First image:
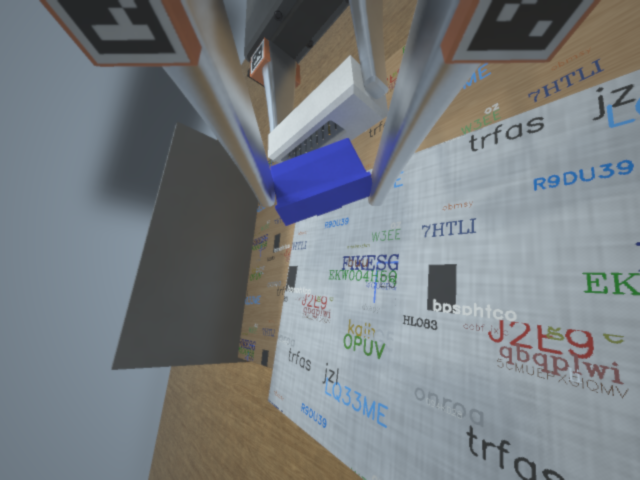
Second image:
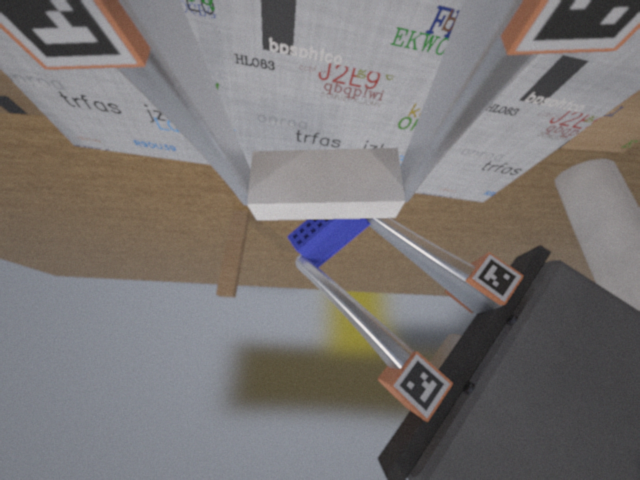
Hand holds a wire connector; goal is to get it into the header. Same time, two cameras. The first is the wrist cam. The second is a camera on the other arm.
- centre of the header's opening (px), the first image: (311, 146)
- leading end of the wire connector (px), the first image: (311, 161)
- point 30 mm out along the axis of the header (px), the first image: (313, 203)
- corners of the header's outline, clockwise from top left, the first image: (279, 160), (330, 119), (347, 131), (296, 167)
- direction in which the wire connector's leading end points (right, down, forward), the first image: [-0.23, -0.79, 0.57]
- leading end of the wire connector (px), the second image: (320, 219)
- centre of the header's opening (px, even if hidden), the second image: (310, 199)
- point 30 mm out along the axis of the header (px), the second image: (314, 226)
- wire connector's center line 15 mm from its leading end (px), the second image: (331, 231)
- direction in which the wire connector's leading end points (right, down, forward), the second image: [-0.37, -0.38, -0.85]
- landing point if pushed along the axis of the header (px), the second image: (320, 207)
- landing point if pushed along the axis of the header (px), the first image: (310, 139)
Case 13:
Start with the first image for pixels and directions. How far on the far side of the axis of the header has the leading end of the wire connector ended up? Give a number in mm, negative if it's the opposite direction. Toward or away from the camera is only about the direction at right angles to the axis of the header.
-5.6
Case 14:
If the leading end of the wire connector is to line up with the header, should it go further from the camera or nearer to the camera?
further
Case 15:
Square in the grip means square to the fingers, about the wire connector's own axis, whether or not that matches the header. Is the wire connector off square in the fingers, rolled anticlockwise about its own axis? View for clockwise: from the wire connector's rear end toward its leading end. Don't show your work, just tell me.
yes
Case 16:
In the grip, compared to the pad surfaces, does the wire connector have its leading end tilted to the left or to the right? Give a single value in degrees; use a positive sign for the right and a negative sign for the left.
-13
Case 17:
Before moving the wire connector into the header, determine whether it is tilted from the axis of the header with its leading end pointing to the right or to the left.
left
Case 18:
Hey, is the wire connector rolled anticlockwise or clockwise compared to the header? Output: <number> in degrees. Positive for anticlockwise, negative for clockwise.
-35
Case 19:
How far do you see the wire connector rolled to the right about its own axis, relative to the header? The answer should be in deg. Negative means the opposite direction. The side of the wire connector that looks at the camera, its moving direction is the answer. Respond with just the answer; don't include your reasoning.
35
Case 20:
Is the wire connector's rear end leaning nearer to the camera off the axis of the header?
yes
